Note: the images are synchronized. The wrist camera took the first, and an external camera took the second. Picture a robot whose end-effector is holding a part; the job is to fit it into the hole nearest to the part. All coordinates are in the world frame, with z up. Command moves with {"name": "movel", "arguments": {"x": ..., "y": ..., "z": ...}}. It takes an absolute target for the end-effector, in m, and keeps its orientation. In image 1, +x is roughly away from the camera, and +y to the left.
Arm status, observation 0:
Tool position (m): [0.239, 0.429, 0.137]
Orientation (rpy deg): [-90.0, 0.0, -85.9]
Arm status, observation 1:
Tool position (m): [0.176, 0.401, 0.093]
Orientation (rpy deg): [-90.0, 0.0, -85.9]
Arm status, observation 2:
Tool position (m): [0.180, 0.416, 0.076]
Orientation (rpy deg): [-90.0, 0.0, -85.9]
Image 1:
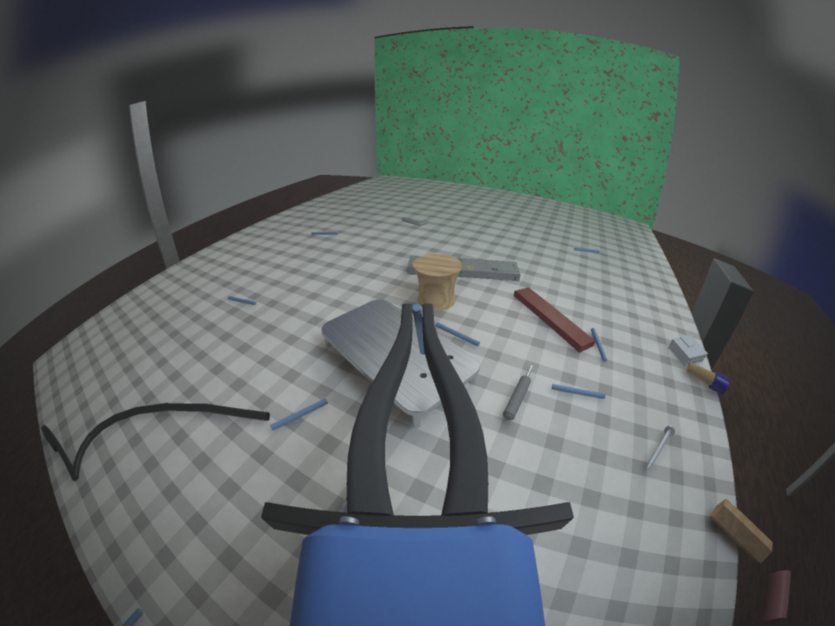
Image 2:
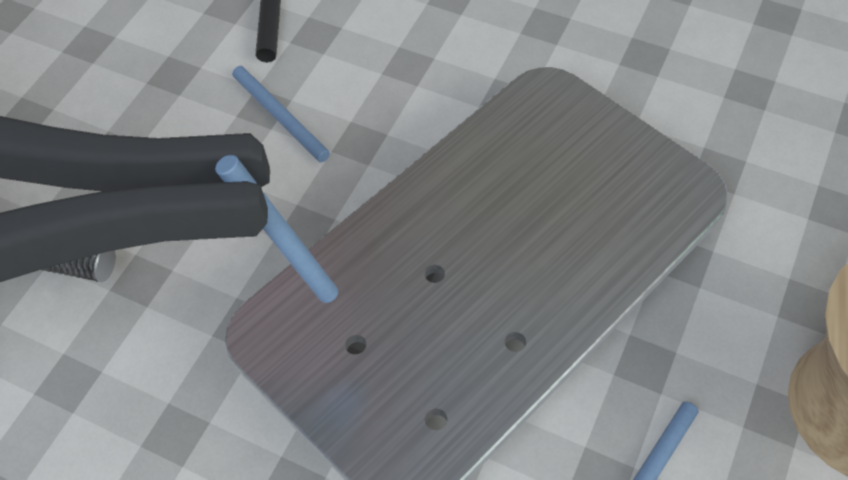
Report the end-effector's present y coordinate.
0.416
